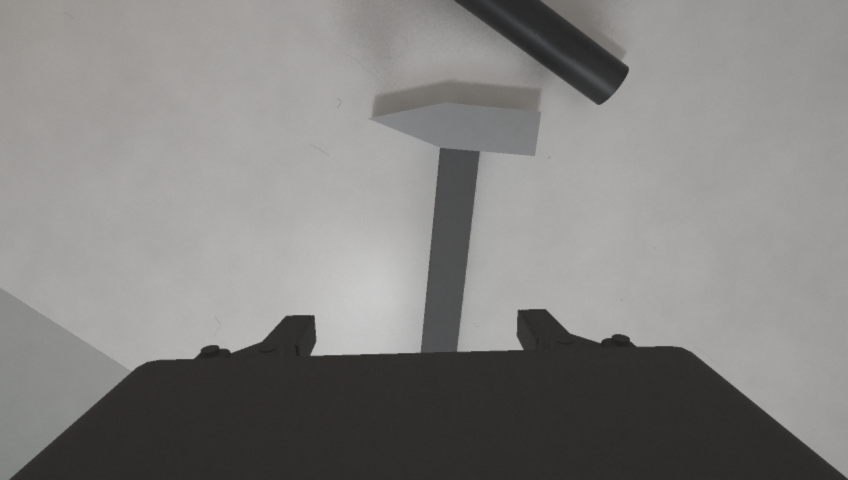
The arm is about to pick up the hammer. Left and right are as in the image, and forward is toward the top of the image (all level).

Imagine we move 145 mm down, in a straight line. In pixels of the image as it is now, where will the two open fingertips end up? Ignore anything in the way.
[361, 230] and [467, 228]

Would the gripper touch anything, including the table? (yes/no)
no
